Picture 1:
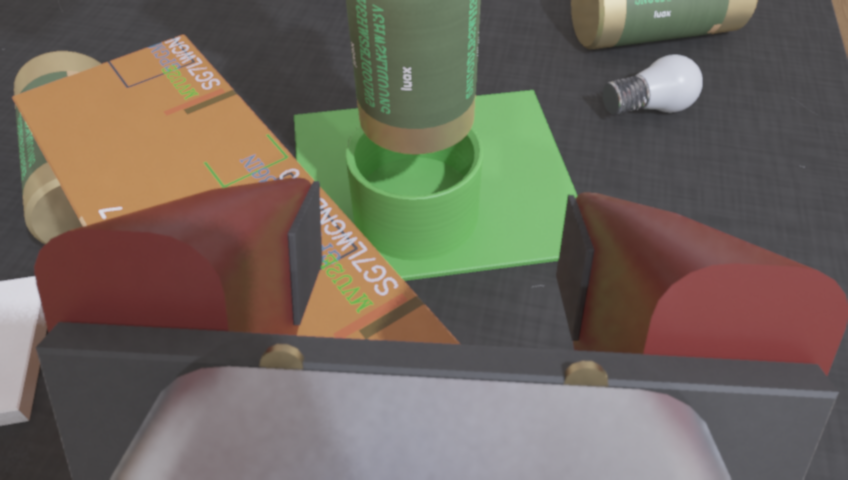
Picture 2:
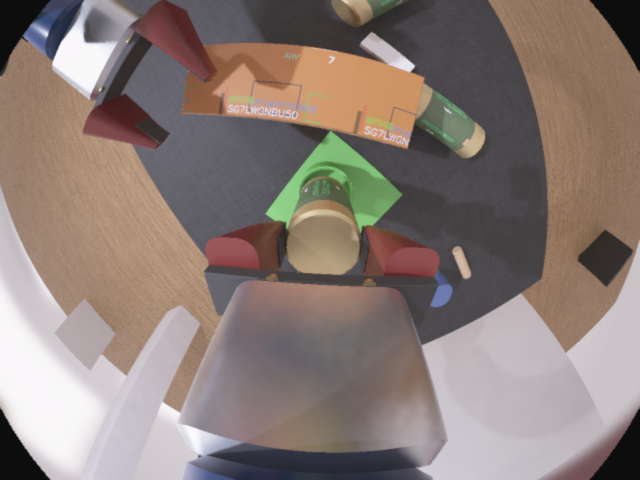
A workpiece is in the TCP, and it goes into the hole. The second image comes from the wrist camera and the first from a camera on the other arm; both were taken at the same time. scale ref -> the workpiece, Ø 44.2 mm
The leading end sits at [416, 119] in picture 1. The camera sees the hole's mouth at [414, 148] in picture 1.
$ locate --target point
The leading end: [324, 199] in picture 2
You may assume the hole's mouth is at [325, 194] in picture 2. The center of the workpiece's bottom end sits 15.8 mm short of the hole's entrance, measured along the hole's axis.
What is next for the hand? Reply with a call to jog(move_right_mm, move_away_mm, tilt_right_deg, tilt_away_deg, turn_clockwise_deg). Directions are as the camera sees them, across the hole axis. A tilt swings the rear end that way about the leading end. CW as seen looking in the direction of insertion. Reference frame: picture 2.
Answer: jog(1.3, -0.5, -1, 0, 0)
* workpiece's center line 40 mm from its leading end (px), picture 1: [414, 27]
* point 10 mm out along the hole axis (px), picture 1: [413, 129]
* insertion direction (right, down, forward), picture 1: [0.00, 0.65, 0.76]
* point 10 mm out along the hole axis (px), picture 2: [325, 196]
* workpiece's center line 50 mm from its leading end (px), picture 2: [323, 219]
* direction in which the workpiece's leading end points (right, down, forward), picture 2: [0.02, -0.46, 0.89]
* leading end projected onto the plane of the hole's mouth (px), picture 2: [324, 194]
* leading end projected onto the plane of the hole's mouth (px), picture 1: [417, 149]
